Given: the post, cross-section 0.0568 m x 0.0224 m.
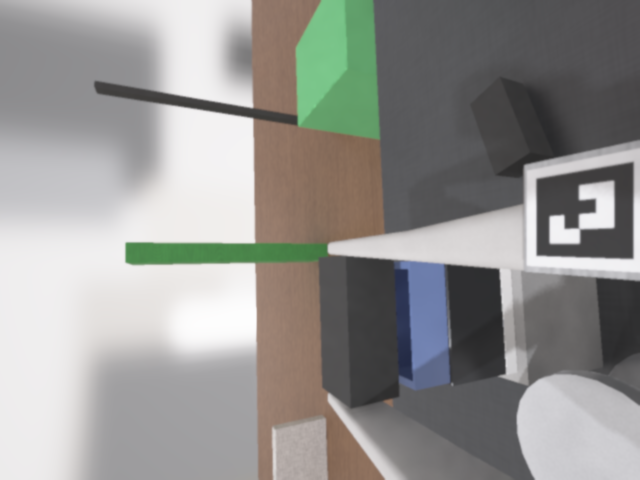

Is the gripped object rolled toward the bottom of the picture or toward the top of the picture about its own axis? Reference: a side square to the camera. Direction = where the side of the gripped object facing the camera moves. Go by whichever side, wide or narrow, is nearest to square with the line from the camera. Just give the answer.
Down
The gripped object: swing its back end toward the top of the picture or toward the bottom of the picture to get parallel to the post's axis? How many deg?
1 degree up
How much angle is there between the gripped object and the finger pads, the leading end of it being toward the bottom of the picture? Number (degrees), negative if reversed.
0
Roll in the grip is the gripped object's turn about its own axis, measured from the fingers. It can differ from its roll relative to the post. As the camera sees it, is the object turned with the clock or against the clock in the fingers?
against
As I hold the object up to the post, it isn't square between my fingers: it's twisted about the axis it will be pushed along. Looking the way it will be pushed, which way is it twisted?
Counterclockwise
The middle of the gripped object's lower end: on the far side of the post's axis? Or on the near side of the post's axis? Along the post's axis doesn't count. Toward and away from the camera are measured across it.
Far side
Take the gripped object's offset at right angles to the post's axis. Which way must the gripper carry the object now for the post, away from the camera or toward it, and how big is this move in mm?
Toward the camera, 2.3 mm.
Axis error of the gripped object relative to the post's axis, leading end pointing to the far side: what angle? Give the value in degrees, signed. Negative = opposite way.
1
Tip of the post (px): (397, 321)
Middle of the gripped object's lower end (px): (379, 320)
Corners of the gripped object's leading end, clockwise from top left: (361, 256), (394, 254), (400, 396), (366, 378)
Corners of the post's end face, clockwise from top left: (381, 262), (409, 261), (415, 390), (386, 376)
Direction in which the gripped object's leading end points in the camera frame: [0.90, 0.00, 0.44]
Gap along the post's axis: 8.5 mm
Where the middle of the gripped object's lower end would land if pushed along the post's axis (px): (394, 318)
